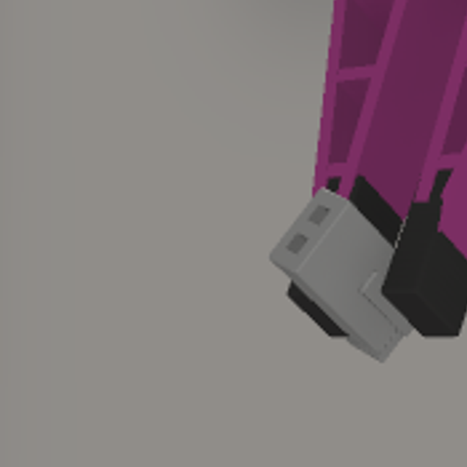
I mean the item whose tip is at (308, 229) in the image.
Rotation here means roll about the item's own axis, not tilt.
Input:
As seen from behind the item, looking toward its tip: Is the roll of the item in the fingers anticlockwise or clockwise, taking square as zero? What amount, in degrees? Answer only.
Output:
24° anticlockwise
